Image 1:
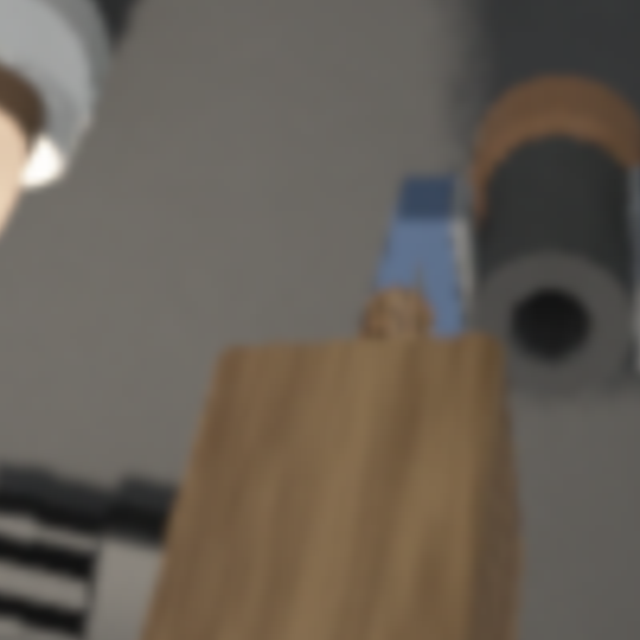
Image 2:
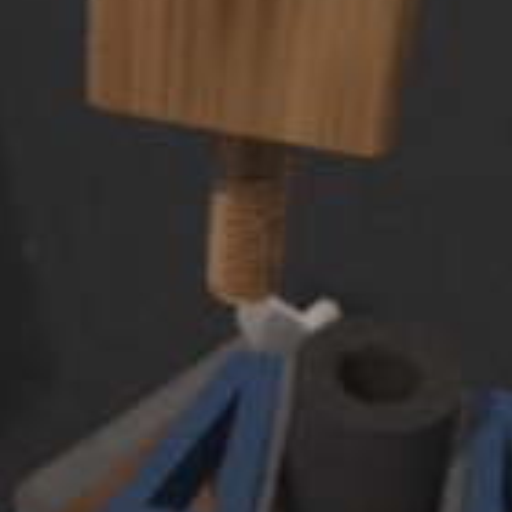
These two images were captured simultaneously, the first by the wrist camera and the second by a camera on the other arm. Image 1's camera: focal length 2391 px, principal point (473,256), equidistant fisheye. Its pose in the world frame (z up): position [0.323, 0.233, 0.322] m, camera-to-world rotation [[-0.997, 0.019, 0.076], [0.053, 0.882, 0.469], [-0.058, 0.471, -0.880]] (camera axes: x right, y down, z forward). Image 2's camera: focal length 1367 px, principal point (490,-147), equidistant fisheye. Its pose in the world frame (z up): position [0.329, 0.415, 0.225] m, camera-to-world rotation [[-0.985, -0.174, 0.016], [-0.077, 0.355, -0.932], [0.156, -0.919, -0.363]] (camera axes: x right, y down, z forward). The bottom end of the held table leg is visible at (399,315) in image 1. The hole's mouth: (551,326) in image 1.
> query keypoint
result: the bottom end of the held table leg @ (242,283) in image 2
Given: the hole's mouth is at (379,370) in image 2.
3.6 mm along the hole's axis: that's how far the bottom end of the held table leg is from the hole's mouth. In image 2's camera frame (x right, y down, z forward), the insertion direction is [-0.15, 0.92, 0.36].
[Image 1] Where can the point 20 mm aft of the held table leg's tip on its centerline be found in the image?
(376,446)

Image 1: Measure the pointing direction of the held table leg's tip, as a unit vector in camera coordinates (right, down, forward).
[0.06, -0.47, 0.88]

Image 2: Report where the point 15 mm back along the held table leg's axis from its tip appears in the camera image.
(254,134)

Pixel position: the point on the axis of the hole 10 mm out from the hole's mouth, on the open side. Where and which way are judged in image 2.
(393,278)

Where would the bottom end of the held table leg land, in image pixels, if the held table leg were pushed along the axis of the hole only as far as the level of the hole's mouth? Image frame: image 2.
(240,315)

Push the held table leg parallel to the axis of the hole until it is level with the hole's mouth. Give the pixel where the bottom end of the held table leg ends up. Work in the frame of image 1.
(403,294)

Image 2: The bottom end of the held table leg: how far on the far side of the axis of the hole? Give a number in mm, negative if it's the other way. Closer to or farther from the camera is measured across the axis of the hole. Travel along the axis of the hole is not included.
+4.7

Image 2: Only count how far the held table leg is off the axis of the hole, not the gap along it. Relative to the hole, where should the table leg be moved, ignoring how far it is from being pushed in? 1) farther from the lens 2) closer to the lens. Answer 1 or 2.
2

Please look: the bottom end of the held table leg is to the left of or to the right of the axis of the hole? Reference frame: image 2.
Left

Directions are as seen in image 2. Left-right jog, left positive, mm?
-11.9 mm

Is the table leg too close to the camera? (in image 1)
Yes.

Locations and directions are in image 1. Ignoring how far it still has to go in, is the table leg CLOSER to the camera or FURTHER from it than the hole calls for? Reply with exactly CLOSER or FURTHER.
CLOSER
